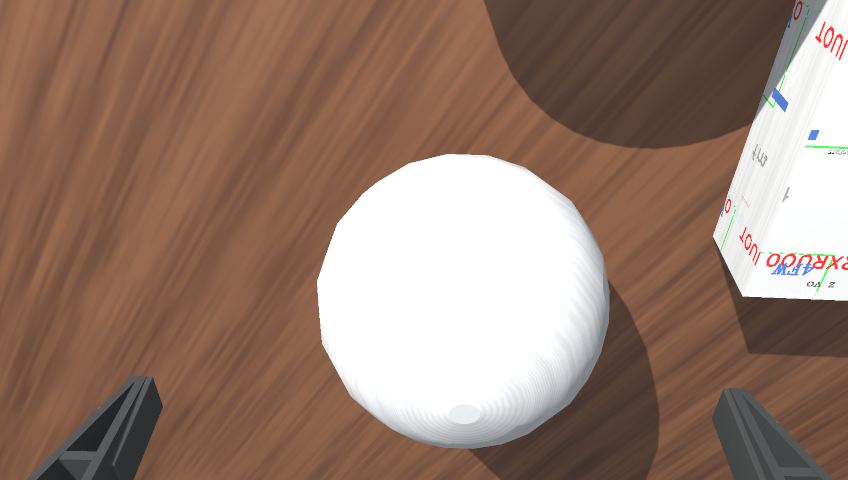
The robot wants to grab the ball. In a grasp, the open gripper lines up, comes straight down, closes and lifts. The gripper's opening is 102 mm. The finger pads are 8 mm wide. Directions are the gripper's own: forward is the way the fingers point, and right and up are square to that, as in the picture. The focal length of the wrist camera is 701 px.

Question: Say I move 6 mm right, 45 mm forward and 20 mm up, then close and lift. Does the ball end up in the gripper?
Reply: No

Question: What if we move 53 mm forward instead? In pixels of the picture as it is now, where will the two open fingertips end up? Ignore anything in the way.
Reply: (229, 222) and (649, 229)

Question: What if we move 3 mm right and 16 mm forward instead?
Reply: (197, 331) and (707, 341)

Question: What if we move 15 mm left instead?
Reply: (80, 389) and (635, 401)
